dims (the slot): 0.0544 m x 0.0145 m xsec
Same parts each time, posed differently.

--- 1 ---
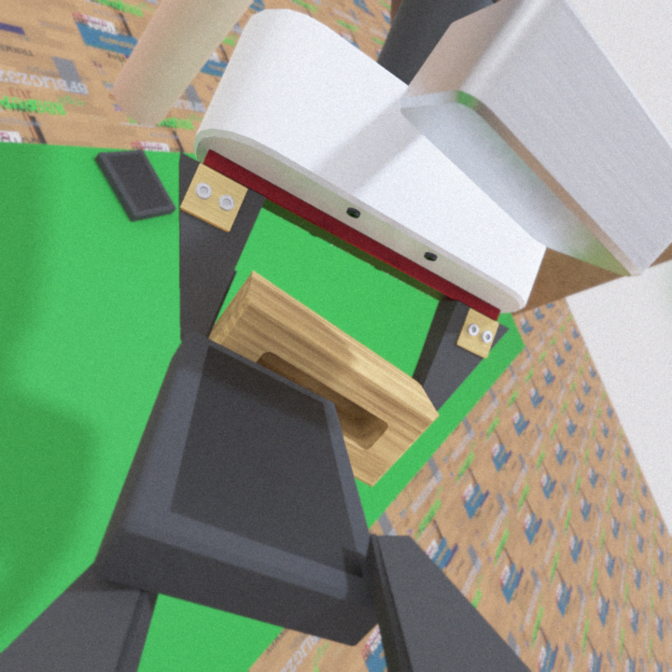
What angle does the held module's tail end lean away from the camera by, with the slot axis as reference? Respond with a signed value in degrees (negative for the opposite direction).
+1

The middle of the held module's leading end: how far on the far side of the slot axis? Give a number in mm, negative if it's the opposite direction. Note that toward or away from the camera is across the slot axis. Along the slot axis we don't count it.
-14.2

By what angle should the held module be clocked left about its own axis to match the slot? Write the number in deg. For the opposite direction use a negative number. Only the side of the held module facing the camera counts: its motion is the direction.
-3

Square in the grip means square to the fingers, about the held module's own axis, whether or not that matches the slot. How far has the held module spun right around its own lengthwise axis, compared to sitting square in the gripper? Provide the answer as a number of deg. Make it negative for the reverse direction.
+29

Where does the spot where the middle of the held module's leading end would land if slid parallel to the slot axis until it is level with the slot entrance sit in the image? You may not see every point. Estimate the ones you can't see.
(258, 372)

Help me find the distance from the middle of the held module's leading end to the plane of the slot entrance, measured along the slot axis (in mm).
7.0 mm

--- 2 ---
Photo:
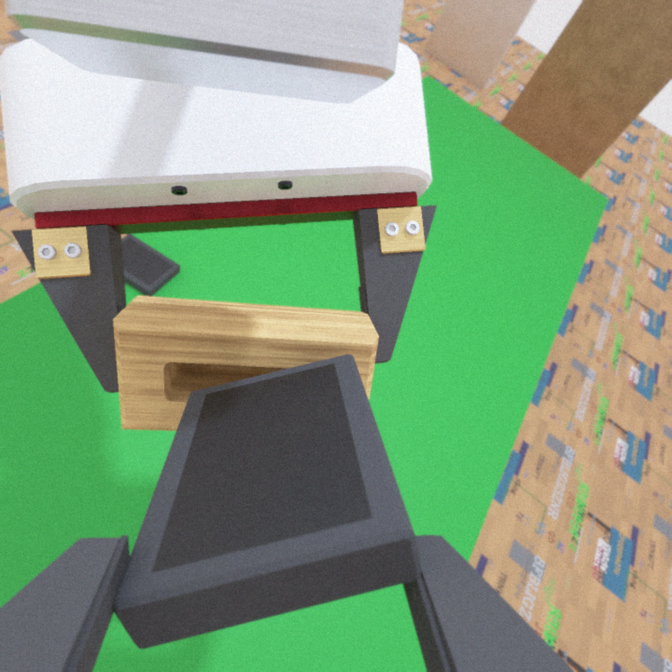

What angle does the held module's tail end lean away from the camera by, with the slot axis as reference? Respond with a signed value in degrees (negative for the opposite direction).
0

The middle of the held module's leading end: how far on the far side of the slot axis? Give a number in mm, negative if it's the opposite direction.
-3.0

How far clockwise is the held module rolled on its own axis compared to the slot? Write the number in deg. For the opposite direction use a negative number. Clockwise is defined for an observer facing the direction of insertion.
-18

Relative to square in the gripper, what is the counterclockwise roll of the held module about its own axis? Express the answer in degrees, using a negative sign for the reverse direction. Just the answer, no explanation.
+18

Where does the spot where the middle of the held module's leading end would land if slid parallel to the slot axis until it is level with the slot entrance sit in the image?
(276, 380)

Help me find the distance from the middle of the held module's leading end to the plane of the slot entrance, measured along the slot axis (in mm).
5.5 mm

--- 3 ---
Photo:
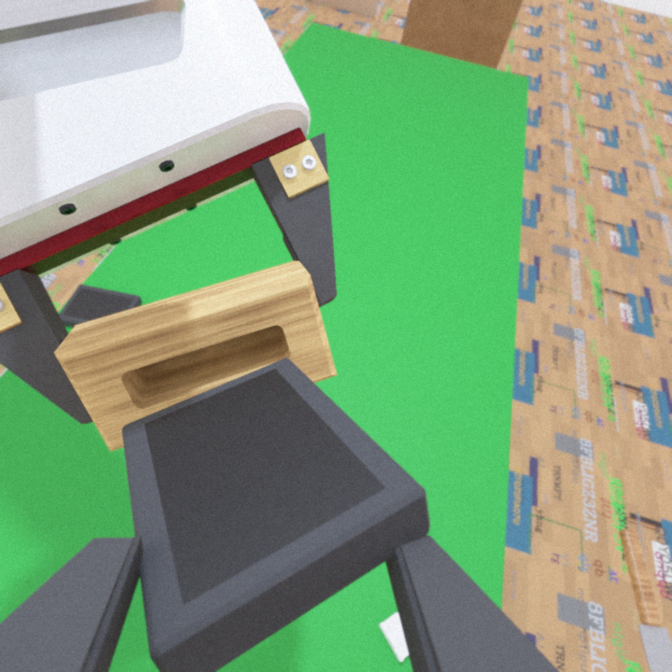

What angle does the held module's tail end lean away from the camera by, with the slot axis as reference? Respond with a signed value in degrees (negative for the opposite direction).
-3

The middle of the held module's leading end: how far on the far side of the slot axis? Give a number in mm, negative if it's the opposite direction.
+5.4

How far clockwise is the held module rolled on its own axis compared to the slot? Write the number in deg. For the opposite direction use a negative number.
+2

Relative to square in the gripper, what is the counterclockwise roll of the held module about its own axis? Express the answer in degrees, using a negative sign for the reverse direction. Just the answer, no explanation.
+19

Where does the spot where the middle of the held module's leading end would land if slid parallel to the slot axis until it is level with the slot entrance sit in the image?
(215, 381)

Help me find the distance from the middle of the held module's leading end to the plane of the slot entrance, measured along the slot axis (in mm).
16.0 mm

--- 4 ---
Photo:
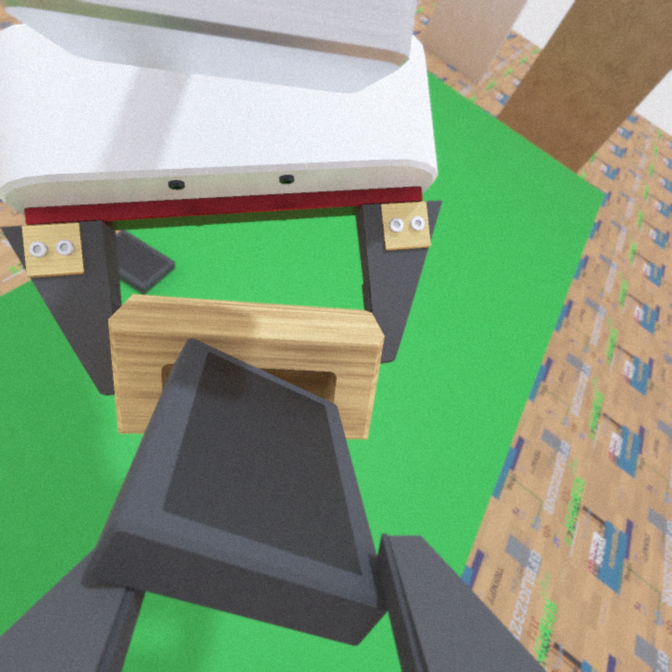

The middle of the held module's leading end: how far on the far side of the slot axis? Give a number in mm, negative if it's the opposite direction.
-0.8

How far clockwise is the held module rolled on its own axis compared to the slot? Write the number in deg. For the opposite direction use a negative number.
+26

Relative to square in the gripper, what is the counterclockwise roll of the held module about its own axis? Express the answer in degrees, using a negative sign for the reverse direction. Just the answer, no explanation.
-26

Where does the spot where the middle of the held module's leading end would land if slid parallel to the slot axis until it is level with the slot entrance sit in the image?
(259, 386)

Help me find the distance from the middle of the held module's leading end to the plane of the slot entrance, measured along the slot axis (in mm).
0.8 mm

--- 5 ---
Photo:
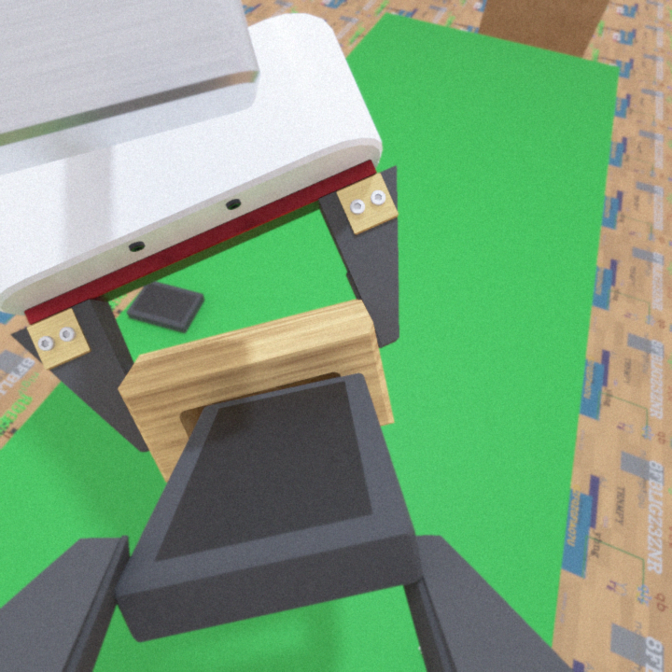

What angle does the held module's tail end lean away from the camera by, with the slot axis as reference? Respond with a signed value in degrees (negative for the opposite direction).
-7

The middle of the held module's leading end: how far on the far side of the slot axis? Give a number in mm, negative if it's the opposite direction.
-2.8

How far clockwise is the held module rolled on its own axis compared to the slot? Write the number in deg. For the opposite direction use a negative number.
+2

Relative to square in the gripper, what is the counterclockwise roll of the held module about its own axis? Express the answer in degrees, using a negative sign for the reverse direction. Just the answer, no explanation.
+18

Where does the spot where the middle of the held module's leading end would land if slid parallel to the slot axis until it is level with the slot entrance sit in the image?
(287, 402)

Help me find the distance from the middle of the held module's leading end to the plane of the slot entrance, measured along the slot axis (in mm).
2.3 mm
